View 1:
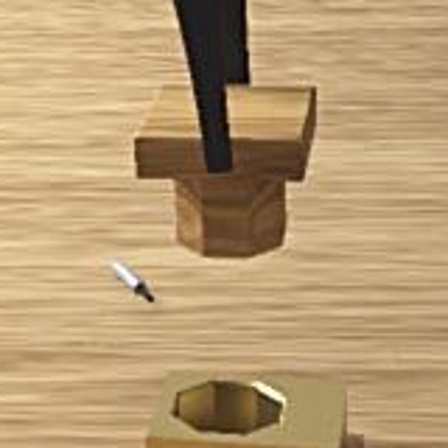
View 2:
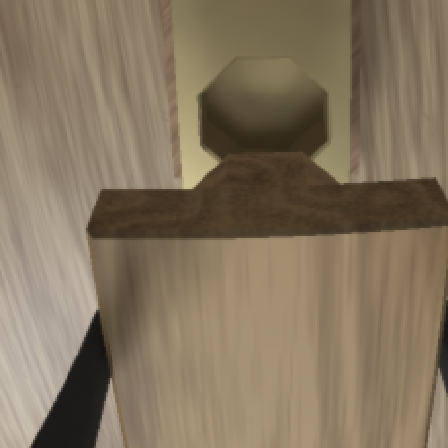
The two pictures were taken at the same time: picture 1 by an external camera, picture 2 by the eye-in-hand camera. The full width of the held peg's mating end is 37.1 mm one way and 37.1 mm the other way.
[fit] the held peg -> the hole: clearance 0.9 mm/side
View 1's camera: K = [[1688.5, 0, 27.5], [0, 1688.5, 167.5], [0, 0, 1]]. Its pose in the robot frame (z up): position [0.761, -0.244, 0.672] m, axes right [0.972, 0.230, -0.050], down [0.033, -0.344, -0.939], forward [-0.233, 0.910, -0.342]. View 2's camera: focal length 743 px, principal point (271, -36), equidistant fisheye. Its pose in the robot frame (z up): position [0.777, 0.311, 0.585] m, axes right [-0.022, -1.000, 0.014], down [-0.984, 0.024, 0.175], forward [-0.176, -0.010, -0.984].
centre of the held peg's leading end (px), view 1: (232, 238)
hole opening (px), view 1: (228, 406)
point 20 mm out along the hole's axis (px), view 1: (227, 357)
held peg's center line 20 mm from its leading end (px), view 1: (230, 186)
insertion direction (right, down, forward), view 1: [0.05, 0.94, 0.34]
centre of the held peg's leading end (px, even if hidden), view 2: (267, 224)
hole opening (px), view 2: (264, 120)
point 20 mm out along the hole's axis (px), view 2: (265, 146)
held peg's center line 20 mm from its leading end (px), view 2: (270, 274)
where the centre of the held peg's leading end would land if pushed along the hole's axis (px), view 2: (265, 113)
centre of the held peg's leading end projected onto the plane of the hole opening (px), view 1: (233, 407)

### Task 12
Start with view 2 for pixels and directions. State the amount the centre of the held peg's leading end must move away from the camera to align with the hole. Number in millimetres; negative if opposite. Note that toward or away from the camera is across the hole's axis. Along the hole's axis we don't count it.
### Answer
2.1

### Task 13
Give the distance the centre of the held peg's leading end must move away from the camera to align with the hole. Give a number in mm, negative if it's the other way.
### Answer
2.1

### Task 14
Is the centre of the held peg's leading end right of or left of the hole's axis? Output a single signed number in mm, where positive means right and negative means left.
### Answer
0.3
